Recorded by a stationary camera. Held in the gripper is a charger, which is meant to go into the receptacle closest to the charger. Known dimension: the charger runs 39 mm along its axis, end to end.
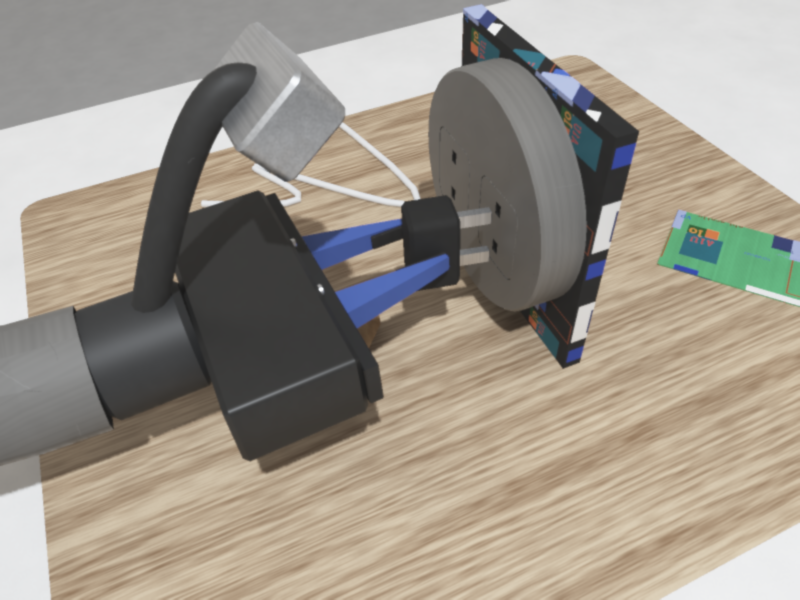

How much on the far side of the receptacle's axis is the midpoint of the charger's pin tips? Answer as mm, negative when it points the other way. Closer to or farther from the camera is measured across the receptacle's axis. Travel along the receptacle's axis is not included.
-1
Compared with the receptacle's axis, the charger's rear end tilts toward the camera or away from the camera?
away
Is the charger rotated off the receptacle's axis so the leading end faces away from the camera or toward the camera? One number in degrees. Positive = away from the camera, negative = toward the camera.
-8.4
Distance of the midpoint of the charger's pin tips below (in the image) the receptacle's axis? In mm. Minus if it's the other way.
2
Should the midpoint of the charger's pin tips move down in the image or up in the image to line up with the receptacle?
up
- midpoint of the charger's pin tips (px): (489, 234)
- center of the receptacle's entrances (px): (496, 228)
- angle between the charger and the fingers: 15.0 degrees
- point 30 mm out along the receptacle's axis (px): (436, 247)
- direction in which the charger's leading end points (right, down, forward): [0.98, -0.16, 0.09]
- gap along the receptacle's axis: 4 mm
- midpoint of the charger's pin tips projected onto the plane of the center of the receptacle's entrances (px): (498, 232)
